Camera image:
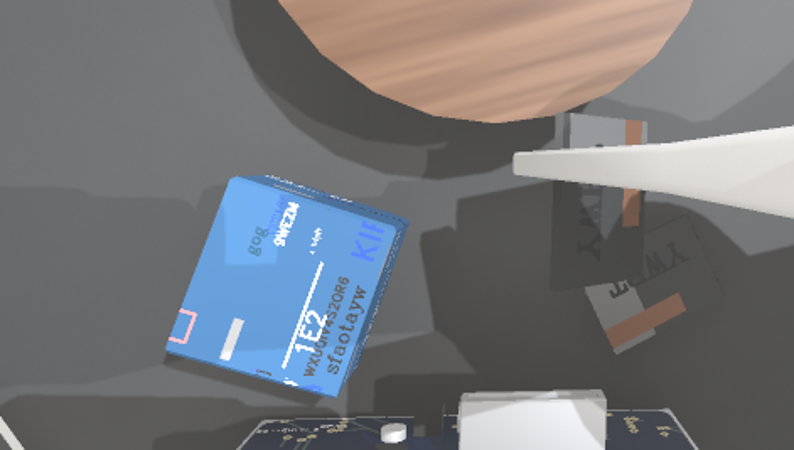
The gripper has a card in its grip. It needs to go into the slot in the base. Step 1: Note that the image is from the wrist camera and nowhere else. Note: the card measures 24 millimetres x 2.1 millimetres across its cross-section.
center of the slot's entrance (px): (534, 395)
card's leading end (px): (598, 283)
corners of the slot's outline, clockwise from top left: (468, 394), (596, 391), (599, 396), (468, 400)
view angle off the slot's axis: 71.8°
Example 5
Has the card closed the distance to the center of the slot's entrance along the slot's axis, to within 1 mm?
no
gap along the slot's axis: 23.0 mm
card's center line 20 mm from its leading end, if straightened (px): (602, 179)
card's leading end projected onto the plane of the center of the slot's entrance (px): (594, 404)
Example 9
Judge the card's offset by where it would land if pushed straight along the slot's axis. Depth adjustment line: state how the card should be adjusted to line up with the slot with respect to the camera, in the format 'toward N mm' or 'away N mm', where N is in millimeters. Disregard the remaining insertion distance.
away 4.8 mm
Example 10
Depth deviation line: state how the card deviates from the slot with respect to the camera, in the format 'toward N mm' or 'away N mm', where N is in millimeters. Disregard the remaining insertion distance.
toward 4.8 mm
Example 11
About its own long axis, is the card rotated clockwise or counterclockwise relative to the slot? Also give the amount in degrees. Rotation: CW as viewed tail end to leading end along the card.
38.7° counterclockwise
